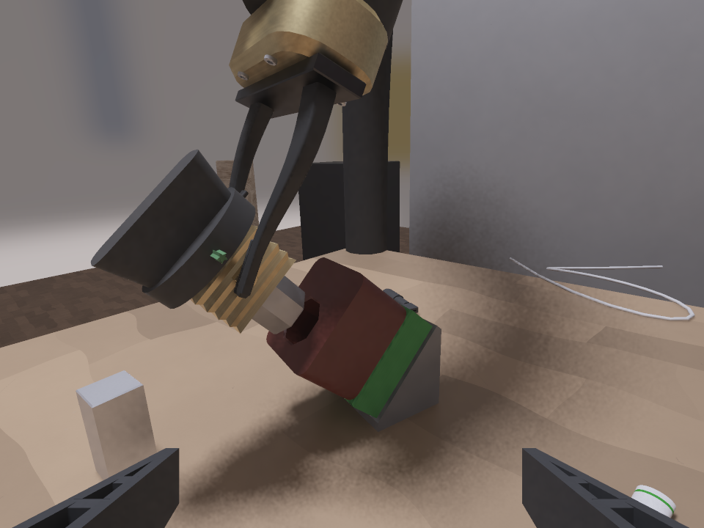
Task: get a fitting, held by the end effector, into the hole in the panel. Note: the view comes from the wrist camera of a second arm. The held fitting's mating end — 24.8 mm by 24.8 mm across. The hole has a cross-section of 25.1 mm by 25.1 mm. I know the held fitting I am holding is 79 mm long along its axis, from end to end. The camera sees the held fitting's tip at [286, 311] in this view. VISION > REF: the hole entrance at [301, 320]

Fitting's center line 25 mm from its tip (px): [249, 283]
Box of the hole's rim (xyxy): [284, 298, 318, 342]
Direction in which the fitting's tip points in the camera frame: [0.60, 0.59, 0.54]
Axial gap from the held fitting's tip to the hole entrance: 15.8 mm
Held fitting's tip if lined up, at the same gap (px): [278, 306]
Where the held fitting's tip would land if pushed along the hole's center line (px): [309, 324]
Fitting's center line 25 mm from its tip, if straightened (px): [246, 287]
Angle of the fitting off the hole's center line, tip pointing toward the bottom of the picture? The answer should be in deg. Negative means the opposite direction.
5
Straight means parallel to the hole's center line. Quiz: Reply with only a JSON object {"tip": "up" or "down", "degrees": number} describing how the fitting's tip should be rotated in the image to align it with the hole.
{"tip": "up", "degrees": 5}
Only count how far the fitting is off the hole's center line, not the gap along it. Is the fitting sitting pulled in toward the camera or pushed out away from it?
Pulled in toward the camera, 9.1 mm.
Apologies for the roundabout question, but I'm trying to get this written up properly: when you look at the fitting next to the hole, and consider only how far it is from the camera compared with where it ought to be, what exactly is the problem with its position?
It's too close to the camera
